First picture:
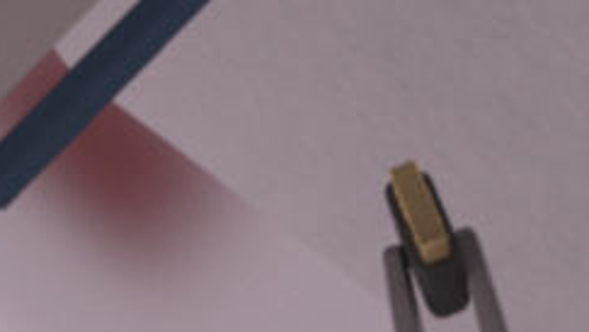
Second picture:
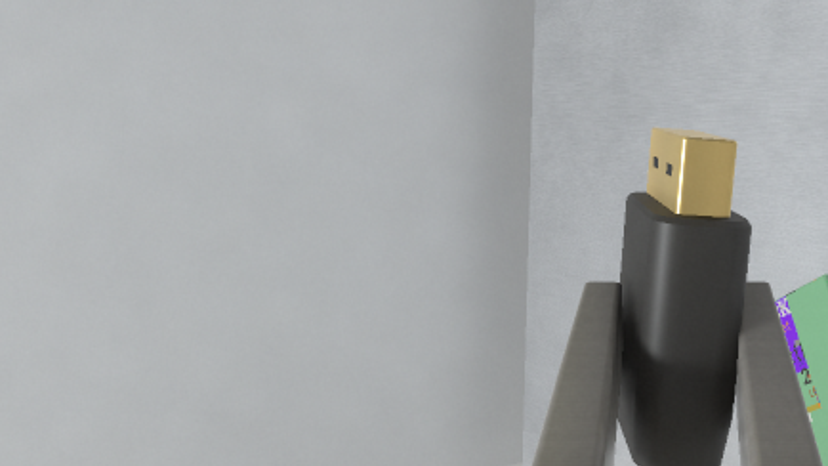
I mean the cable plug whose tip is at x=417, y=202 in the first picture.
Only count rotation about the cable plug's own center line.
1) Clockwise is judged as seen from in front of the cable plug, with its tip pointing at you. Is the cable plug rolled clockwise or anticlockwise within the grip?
anticlockwise

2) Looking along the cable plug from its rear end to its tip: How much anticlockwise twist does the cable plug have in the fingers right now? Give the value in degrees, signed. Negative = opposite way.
-11

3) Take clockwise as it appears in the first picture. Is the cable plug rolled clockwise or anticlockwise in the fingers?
anticlockwise

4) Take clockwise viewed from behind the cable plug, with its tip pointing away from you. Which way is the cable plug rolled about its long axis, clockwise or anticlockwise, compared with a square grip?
clockwise
